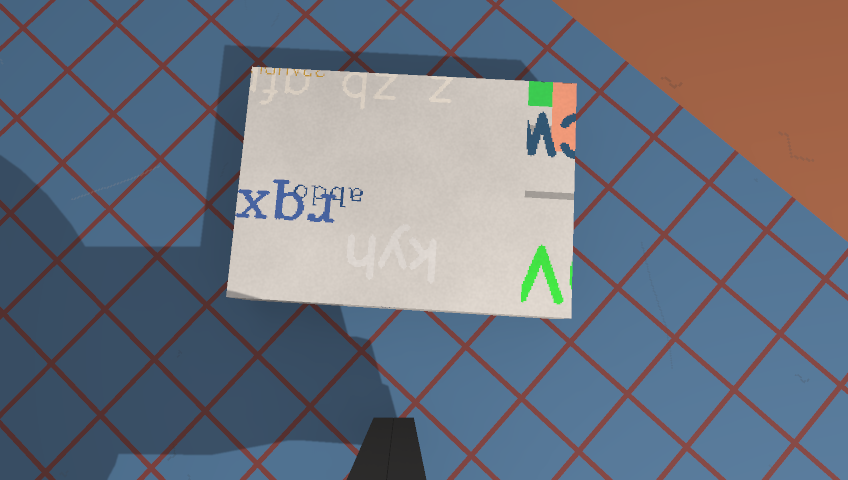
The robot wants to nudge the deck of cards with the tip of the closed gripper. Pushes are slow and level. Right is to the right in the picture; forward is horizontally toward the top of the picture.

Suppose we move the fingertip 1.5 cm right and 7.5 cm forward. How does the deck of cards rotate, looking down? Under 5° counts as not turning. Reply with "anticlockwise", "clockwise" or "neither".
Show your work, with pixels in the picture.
The push goes from (394, 434) to (448, 156).
In the picture, it goes mostly up.
The center of mass is at (407, 195).
The push's line passes right of the center of mass.
Pushing up, right of the center of mass, turns it counterclockwise.
Answer: anticlockwise

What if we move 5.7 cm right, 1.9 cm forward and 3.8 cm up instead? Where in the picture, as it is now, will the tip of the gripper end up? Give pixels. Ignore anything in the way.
(665, 369)
